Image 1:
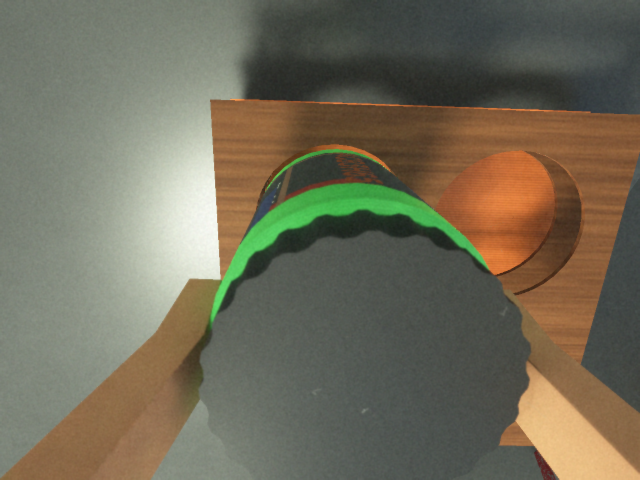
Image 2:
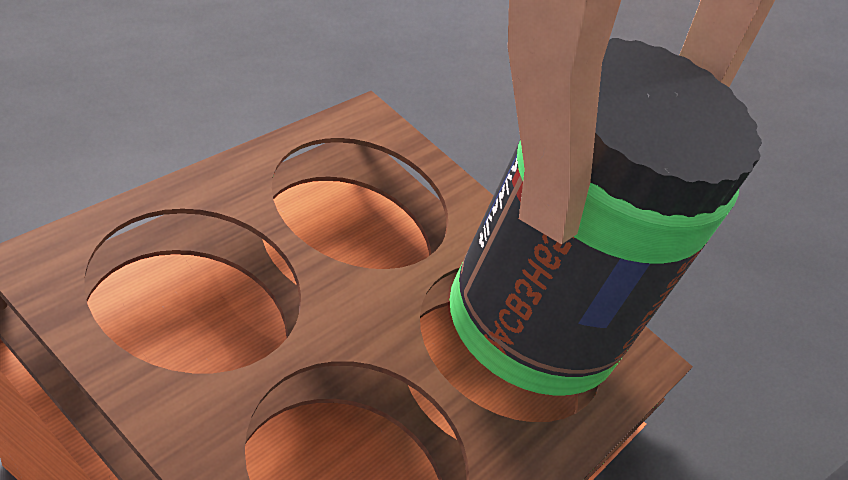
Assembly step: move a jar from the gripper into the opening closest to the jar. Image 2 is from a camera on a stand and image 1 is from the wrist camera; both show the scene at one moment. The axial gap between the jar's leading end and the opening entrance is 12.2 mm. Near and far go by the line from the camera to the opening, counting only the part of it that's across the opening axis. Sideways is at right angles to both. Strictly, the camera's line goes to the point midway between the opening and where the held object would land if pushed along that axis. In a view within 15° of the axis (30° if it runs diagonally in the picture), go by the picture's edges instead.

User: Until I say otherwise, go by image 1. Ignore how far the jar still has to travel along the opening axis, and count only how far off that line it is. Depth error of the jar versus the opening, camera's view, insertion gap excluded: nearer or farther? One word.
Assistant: nearer
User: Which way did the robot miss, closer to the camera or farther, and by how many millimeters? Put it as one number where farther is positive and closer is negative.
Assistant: -3.2 mm
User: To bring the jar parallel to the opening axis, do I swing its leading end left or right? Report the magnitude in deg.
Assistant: 2° right
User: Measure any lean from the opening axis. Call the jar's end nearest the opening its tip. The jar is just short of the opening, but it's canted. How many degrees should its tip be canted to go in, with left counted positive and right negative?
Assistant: -2°
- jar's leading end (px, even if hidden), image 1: (334, 224)
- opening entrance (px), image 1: (333, 223)
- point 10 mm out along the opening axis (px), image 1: (333, 230)
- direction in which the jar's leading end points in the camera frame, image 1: [-0.05, -0.32, 0.95]
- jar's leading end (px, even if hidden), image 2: (533, 322)
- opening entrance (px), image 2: (513, 337)
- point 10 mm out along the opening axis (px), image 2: (524, 319)
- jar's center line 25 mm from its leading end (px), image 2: (562, 273)
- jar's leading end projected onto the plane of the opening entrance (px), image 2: (520, 344)
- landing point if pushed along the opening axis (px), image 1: (333, 216)
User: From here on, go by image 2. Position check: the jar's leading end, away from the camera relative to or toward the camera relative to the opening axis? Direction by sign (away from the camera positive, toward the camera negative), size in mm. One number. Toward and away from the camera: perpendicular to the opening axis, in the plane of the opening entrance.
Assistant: -0.8
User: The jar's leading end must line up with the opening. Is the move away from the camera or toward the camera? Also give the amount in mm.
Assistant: 0.8 mm away
